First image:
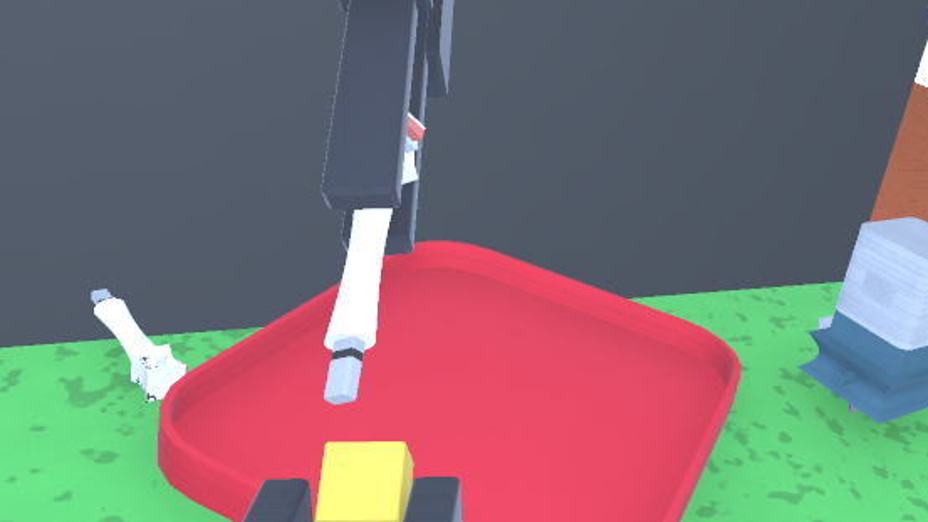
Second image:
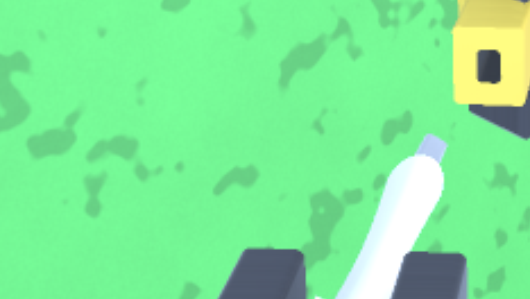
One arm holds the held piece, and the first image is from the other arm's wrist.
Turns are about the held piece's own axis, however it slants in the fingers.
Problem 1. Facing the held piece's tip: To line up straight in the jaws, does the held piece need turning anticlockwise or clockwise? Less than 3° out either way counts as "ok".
clockwise

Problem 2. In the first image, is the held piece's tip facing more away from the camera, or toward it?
toward

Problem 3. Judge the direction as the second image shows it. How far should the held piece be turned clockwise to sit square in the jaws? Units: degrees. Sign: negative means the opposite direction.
-29

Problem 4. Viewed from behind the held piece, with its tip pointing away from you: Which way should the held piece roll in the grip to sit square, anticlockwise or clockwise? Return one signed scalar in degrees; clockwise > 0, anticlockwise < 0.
-29
